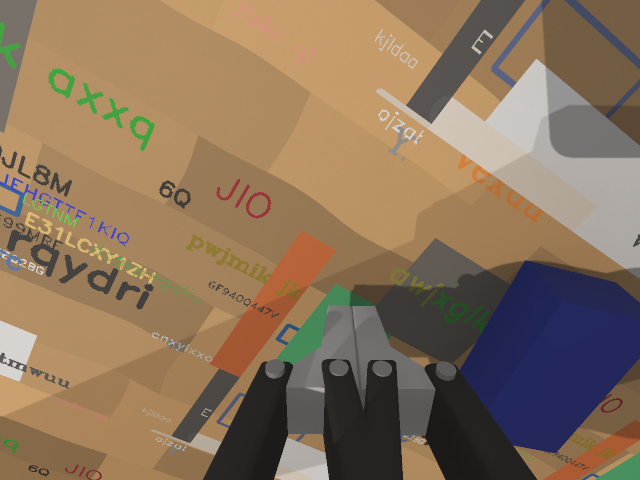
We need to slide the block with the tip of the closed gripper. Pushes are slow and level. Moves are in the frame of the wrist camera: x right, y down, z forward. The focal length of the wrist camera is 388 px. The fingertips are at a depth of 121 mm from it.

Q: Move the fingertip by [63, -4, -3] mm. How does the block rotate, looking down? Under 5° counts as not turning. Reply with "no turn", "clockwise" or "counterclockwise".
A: clockwise

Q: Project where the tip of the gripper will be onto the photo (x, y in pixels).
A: [556, 314]

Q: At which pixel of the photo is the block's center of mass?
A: [541, 360]

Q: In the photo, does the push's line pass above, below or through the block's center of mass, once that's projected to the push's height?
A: Above it
